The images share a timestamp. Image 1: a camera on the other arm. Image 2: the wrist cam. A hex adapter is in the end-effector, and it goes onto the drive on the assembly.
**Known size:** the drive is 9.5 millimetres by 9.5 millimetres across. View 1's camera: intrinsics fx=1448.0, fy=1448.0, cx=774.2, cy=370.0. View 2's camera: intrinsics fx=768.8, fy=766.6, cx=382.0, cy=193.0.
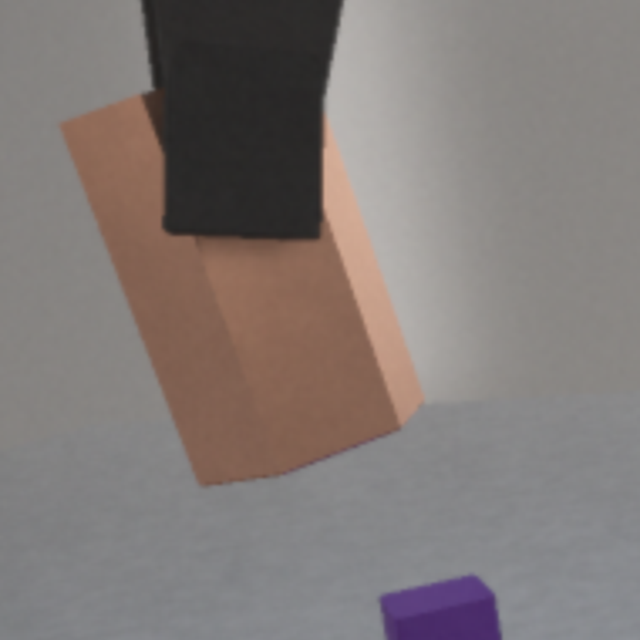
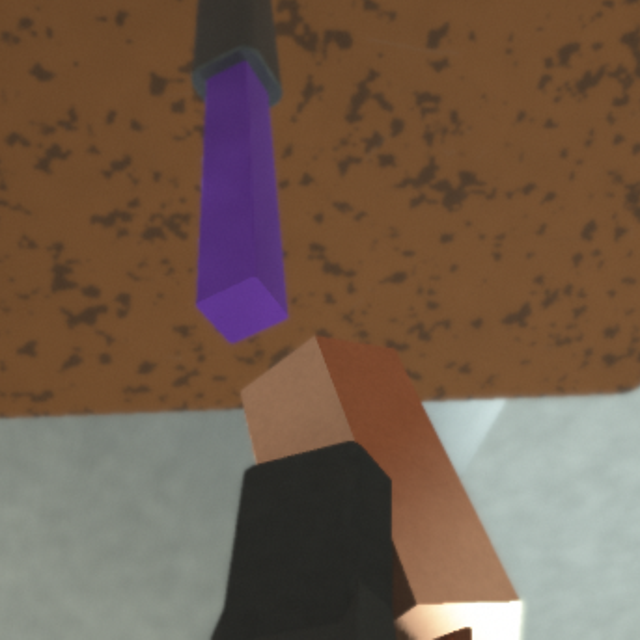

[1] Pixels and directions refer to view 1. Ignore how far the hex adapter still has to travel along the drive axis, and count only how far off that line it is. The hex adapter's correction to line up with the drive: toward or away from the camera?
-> Toward
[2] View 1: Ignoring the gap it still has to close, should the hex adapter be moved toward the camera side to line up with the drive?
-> Yes
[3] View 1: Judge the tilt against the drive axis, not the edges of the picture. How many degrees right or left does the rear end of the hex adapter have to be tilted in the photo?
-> 10° right.
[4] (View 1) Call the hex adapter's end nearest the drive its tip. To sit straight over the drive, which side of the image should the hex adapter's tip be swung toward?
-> Left
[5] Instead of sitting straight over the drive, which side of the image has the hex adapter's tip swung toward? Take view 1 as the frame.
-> Right
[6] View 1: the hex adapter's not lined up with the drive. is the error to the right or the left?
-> to the left
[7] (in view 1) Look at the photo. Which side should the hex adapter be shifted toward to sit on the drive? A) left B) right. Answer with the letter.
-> B
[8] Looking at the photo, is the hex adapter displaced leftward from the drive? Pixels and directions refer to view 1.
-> Yes
